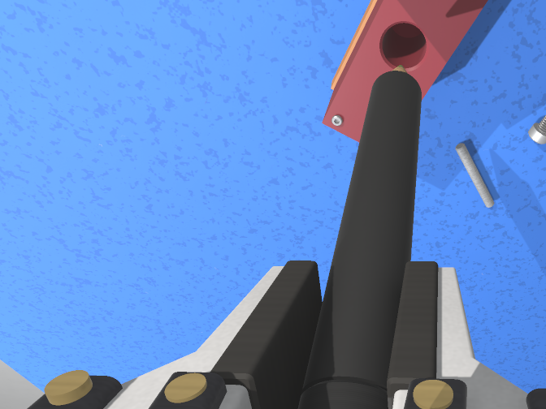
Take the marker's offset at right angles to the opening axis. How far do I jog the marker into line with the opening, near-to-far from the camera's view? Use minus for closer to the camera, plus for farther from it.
+1.1 mm
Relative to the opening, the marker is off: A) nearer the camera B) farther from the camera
A
